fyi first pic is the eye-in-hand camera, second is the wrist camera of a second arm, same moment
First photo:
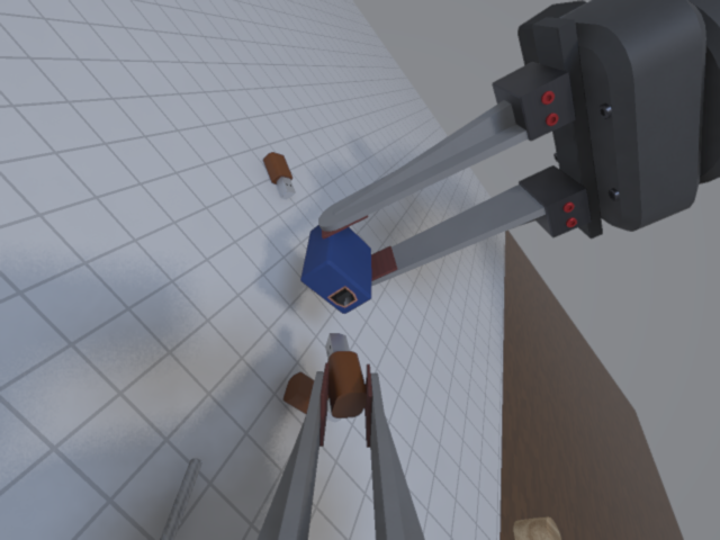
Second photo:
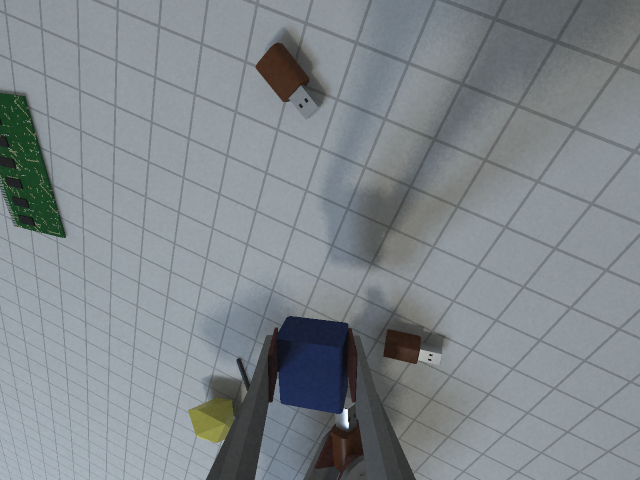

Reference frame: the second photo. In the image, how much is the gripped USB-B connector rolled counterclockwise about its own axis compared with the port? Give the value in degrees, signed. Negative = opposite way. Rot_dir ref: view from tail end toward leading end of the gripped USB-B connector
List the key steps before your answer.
Across its leading end, its midline runs from (339, 406) to (351, 398)
Matched to the port, that would run from (344, 408) to (347, 397)
So it's rolled about 34° counterclockwise
=> 34
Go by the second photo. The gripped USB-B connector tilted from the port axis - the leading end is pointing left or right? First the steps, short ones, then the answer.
Leading end at (345, 402)
20 mm back along its center line: (348, 441)
If it were straight, that would be at (345, 434)
The difference has a component of 2.9 px right
At about 2.06 px/mm, that's 2.9 / 2.06 = 1.4 mm
Its tail end leans asin(1.4 / 20) = 4° that way, so its leading end points left
=> left
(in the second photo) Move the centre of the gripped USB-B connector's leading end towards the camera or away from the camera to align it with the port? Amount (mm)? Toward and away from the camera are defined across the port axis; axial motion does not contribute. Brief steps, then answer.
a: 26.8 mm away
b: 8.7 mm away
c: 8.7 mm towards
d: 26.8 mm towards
The second photo: leading end at (345, 402), port at (325, 396)
The first photo: leading end at (335, 339), port at (343, 297)
Let g be the gap along the axis, d the offset away from the second photo's camera, and s the offset to the right in the second photo
s ≈ 9.0 mm
In the second photo it looks 2.6 mm out along the axis: 0.71 g - 0.71 d + 0.03 s = 2.6
In the first photo it looks 17.2 mm out along the axis: 0.71 g + 0.4 d + 0.58 s = 17.2
Solving: g = 12.0 mm, d = 8.7 mm
=> c
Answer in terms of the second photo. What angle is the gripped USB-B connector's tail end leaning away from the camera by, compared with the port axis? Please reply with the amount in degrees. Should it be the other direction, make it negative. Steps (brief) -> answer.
Leading end at (345, 402)
20 mm back along its center line: (348, 441)
If it were straight, that would be at (345, 434)
The difference has a component of 7.9 px towards the camera
At about 1.85 px/mm, that's 7.9 / 1.85 = 4.3 mm
Its tail end leans asin(4.3 / 20) = 12° that way, so its leading end points away from the camera
=> -12
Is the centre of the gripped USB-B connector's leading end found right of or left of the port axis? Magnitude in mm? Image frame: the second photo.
right, 9.0 mm
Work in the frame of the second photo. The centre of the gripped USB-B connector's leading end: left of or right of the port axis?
right
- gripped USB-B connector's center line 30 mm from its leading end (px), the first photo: (349, 404)
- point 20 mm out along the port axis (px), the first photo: (341, 335)
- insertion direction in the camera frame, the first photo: [0.01, -0.65, 0.76]
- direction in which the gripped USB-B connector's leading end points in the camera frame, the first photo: [-0.21, -0.60, 0.78]
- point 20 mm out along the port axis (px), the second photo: (326, 430)
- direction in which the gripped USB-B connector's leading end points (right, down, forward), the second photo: [-0.08, -0.99, -0.13]
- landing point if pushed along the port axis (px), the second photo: (345, 382)
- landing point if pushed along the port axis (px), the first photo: (337, 317)
